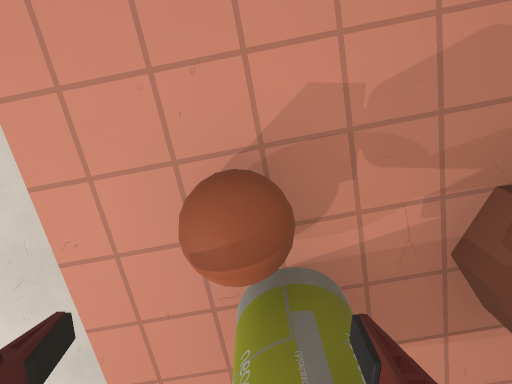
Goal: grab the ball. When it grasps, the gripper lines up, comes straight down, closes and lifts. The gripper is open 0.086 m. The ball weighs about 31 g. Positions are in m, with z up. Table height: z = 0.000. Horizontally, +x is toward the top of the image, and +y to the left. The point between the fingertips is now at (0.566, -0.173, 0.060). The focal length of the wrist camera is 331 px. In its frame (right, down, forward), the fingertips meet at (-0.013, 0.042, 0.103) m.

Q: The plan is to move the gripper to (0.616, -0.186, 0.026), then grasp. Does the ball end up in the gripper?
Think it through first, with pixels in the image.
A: Open fingertips: (136, 146) and (372, 150)
Their height above the table: 0.026 m
Way in: clear.
Between the pads: nothing. They close 0.005 m to the side of it.
Answer: No.

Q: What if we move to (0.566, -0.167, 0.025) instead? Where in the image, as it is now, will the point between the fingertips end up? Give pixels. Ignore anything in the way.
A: (208, 268)

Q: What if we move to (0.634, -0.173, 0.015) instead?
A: (219, 98)

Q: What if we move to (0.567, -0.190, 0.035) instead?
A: (266, 279)
